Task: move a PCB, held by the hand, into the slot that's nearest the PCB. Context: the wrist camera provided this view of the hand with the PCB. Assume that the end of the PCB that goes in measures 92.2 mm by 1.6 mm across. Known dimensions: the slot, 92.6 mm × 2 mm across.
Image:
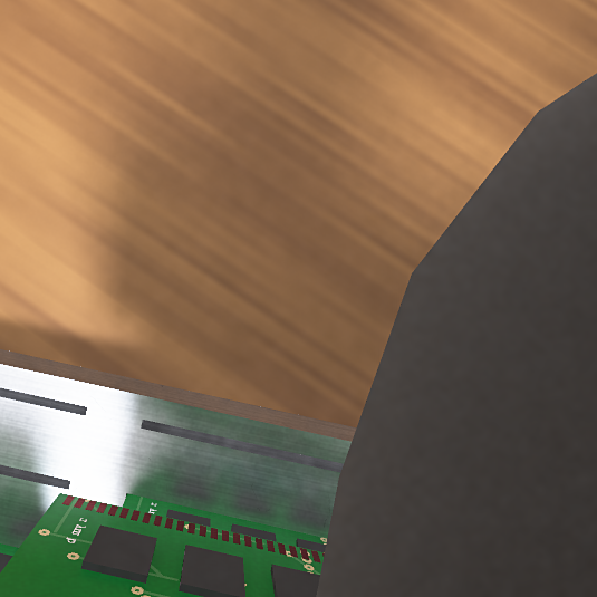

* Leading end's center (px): (312, 554)
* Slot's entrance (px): (345, 469)
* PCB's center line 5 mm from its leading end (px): (317, 570)
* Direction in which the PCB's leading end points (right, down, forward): [-0.01, 0.16, 0.99]
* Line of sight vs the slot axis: 26.2°
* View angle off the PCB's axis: 27.1°
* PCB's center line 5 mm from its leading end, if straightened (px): (316, 573)
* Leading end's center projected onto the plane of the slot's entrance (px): (296, 488)
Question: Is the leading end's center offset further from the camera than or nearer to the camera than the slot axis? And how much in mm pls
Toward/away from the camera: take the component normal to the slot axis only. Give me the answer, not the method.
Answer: Further, 1 mm
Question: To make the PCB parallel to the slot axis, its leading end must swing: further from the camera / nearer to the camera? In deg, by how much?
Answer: Nearer, 4.3°
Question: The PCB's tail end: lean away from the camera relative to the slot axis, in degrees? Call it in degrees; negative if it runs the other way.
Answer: -4.3
